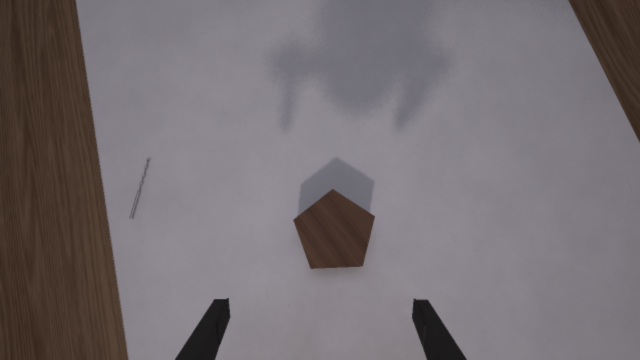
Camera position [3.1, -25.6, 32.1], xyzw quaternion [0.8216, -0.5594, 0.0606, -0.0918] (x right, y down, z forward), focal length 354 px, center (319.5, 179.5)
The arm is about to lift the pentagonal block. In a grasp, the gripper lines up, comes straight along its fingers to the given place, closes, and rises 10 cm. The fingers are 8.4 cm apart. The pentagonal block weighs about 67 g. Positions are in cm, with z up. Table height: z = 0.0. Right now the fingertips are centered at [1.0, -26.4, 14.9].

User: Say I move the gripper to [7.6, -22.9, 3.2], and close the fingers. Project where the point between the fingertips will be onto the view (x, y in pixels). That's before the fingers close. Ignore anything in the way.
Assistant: [310, 195]

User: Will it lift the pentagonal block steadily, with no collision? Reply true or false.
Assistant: false
